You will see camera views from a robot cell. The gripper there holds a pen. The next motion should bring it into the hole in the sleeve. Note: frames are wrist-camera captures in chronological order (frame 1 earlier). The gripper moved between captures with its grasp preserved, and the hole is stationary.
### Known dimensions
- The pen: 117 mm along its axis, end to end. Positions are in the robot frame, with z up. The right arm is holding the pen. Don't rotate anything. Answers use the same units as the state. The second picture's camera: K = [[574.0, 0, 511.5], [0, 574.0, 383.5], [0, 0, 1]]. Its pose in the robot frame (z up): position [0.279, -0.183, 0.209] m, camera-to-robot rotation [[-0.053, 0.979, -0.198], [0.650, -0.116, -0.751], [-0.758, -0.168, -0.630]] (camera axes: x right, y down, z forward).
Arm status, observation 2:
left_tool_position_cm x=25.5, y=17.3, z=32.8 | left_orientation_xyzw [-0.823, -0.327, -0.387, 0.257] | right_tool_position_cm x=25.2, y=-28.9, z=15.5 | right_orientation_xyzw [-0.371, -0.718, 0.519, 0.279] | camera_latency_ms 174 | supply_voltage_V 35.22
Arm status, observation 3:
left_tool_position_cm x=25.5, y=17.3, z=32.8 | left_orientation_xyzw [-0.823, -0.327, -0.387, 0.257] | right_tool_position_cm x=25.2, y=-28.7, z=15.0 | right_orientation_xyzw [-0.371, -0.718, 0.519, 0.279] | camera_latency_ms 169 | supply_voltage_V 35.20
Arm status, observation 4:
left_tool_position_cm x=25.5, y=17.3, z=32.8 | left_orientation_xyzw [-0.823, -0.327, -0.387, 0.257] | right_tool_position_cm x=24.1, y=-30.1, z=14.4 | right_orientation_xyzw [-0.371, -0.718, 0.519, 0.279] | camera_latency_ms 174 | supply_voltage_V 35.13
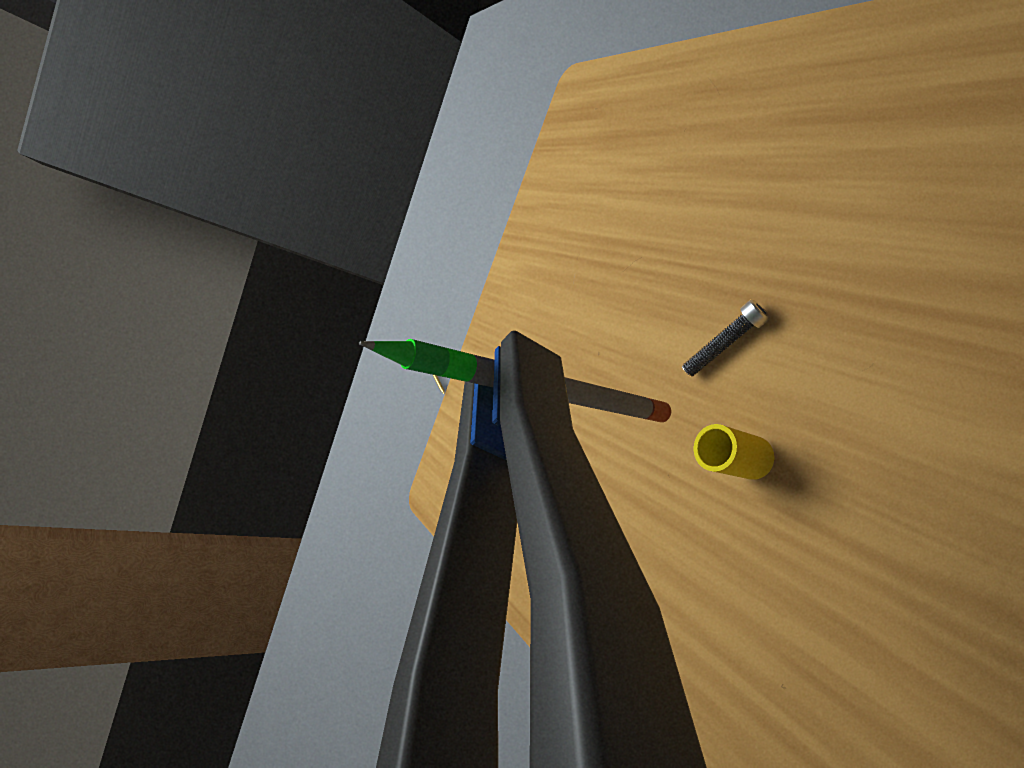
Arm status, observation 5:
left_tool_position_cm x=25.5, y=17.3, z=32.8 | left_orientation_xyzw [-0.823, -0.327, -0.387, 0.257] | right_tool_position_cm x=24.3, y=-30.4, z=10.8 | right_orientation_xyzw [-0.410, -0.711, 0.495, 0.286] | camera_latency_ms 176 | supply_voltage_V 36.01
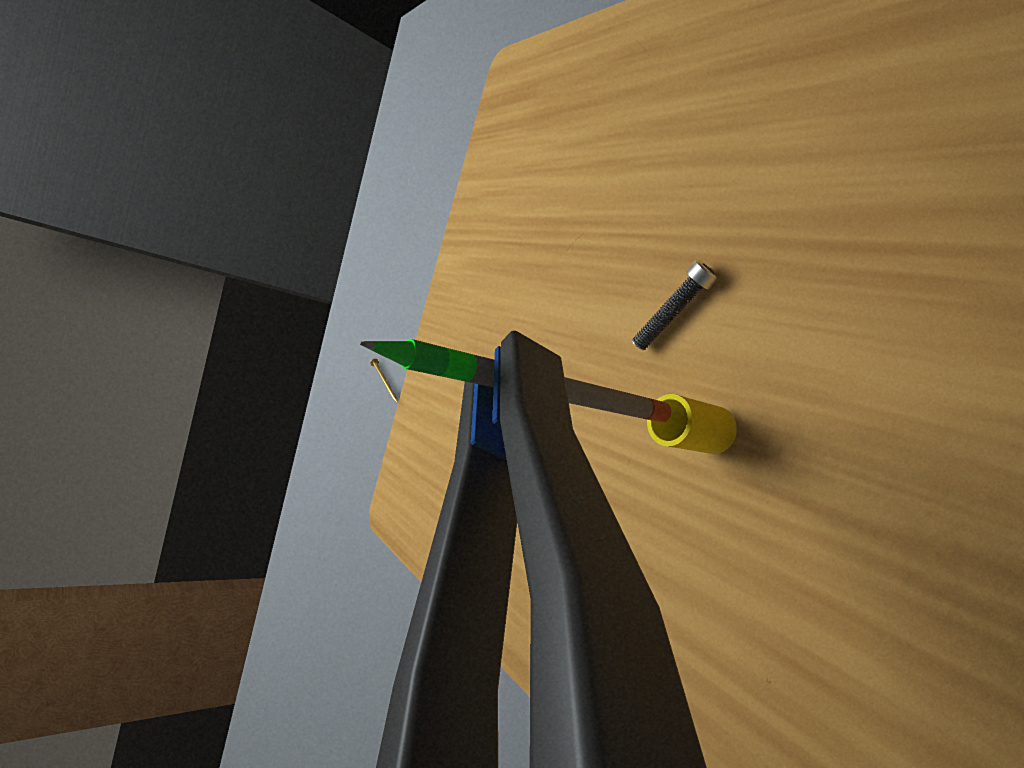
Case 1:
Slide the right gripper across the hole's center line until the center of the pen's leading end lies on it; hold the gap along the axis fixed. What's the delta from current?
x=0.2, y=-0.3, z=0.0
